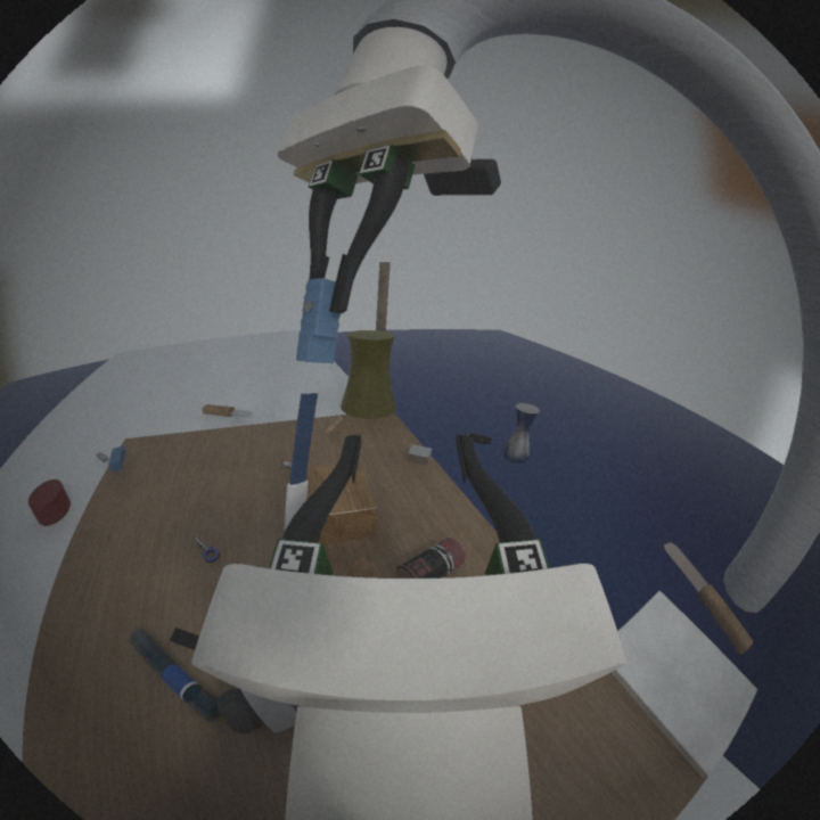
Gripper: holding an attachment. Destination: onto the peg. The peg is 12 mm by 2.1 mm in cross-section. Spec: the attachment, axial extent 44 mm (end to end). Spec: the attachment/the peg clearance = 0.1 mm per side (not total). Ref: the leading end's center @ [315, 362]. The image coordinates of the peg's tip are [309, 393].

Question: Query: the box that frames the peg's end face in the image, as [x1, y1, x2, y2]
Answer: [300, 393, 318, 394]
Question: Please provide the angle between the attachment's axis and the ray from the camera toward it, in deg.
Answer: 87.3°
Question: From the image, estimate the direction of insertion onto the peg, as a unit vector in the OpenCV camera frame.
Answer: [-0.22, 0.95, 0.22]
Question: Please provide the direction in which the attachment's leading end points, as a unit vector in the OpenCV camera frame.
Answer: [-0.14, 0.98, 0.16]
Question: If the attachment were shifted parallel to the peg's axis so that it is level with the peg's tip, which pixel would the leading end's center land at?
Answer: [309, 393]
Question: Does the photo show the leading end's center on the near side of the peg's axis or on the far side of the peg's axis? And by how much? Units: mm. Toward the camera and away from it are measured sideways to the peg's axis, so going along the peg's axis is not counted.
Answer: Hard to tell from this view: somewhere between 9 mm to the near side and 3 mm to the far side. A closer look or another angle would help.
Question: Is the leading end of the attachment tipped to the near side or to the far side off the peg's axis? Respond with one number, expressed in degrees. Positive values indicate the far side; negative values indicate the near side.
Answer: -4.4
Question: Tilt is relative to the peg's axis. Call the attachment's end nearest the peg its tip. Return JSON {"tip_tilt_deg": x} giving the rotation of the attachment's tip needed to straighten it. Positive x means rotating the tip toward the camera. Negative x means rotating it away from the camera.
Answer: {"tip_tilt_deg": -4.4}
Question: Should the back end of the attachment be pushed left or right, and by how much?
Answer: Right, 3.8°
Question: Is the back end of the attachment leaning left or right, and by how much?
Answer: Left, 3.8°
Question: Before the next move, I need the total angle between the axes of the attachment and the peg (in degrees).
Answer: 5.8°
